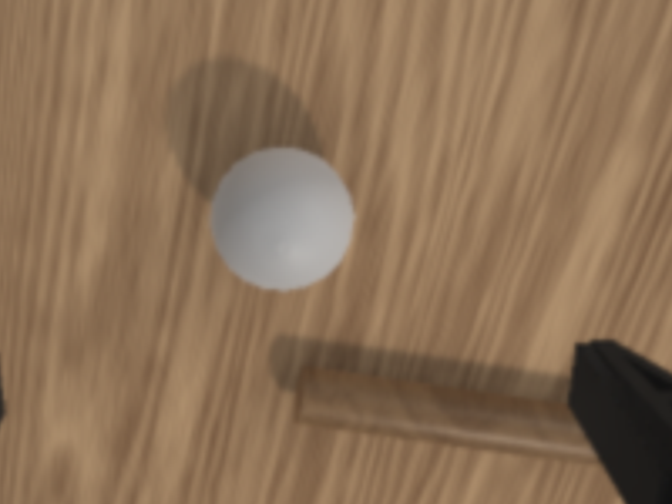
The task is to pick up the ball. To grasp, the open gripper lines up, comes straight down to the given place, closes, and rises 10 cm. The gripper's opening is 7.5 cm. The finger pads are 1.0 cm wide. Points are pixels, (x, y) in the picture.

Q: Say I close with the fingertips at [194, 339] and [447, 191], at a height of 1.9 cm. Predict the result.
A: It slips out of the fingers as they lift.
